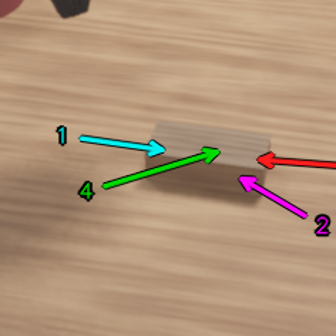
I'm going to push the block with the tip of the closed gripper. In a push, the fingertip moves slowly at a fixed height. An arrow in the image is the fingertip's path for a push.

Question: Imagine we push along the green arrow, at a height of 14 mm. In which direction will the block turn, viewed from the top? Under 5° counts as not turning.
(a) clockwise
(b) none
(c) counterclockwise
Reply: a
